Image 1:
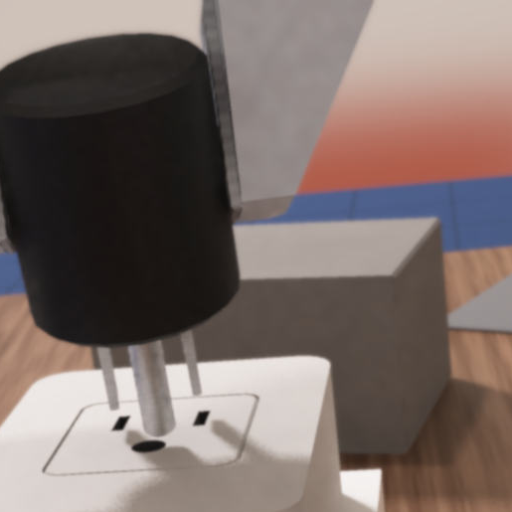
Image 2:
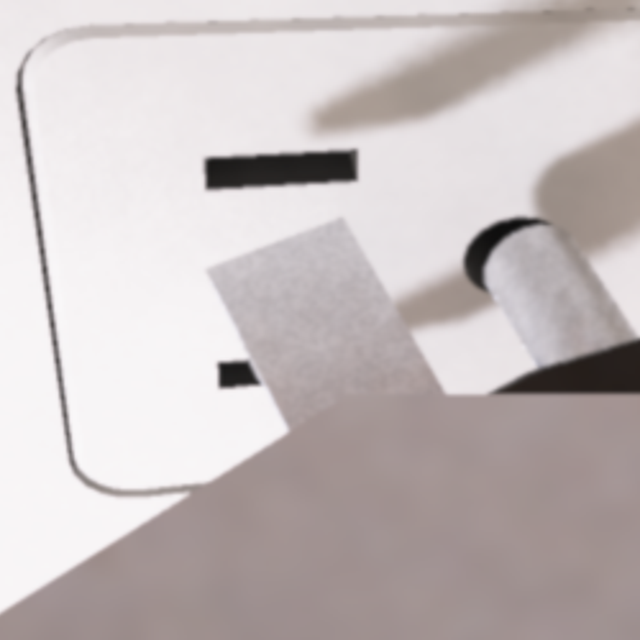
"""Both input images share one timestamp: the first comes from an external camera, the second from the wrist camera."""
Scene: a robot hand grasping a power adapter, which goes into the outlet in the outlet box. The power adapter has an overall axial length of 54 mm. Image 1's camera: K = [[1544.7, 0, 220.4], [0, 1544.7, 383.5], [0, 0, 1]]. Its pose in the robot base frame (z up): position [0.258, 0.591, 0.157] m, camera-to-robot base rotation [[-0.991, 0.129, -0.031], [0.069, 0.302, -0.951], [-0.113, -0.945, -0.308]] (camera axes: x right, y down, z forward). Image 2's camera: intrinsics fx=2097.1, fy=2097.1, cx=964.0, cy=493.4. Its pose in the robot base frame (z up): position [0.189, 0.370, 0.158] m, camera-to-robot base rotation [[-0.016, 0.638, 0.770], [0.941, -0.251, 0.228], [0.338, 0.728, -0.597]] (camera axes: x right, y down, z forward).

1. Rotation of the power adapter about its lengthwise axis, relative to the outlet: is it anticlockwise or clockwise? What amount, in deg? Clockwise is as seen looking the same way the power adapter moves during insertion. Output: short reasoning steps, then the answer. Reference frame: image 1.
Across its tip, its midline runs from (111, 418) to (204, 402)
Matched to the outlet, that would run from (111, 413) to (203, 407)
So it's rolled about 13° anticlockwise
So: 13° anticlockwise

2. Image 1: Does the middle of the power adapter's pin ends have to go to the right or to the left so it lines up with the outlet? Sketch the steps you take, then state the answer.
Tip at (157, 410), outlet at (155, 432)
Gap along the axis ≈ 3.5 mm
Pushed straight in, it lands at (160, 432)
Its miss has a component of 5.0 px to the right
Scale that way ≈ 6.62 px/mm
Offset = 5.0 / 6.62 = 0.8 mm
So: left

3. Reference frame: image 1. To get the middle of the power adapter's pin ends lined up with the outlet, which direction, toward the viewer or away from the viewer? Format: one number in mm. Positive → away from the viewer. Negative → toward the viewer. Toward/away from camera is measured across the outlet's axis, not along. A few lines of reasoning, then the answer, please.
Image 1: tip at (157, 410), outlet at (155, 432)
Image 2: tip at (412, 302), outlet at (395, 265)
Let g be the gap along the axis, d the offset away from image 1's camera, and s the offset to the right in image 1
s ≈ 0.8 mm
In image 1 it looks 3.2 mm out along the axis: 0.94 g + 0.33 d = 3.2
In image 2 it looks 0.3 mm across the axis (right is positive): -1.0 d - 0.01 s = 0.3
Solving: g = 3.5 mm, d = -0.3 mm
So: 0.3

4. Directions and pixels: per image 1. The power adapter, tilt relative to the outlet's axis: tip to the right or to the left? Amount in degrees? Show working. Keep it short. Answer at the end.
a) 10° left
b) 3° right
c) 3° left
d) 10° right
Tip at (157, 410)
50 mm back along its center line: (97, 93)
If it were straight, that would be at (112, 76)
The difference has a component of 17.0 px to the left
At about 7.28 px/mm, that's 17.0 / 7.28 = 2.3 mm
Its rear end leans asin(2.3 / 50) = 3° that way, so its tip points to the right
So: b

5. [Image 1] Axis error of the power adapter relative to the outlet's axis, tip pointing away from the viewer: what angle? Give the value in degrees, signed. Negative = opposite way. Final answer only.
11
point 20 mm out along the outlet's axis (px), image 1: (138, 305)
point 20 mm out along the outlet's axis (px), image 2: (477, 574)
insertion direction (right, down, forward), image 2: [-0.34, -0.73, 0.60]
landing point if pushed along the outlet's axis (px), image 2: (399, 253)
